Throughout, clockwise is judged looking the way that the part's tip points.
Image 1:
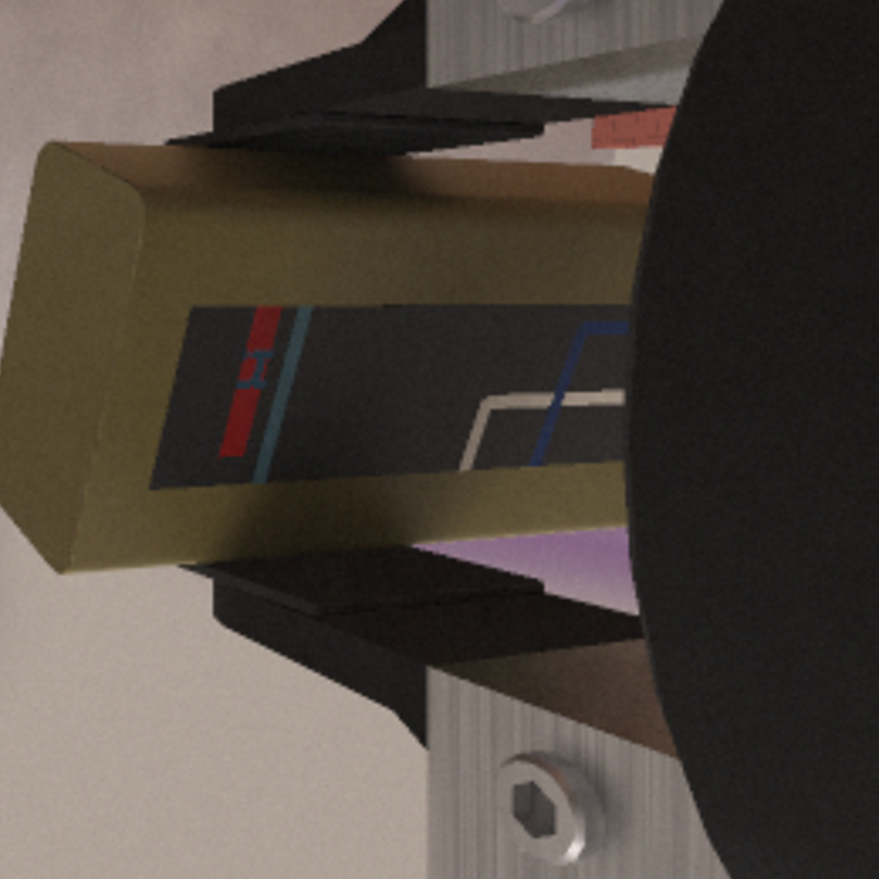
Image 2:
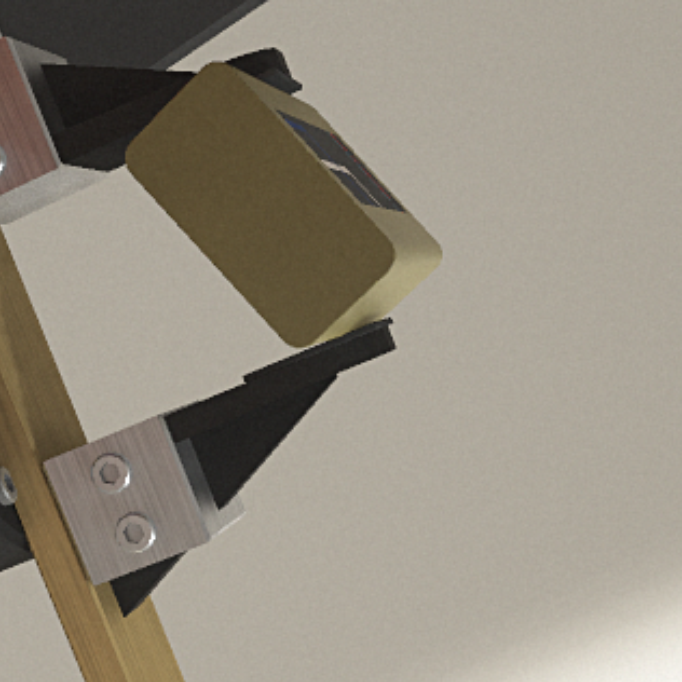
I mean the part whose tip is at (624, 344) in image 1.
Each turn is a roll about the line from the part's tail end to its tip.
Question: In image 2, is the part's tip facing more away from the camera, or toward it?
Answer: toward
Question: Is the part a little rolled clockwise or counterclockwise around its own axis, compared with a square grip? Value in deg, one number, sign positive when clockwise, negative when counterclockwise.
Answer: 21
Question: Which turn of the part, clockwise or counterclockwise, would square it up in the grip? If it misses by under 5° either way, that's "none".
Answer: counterclockwise
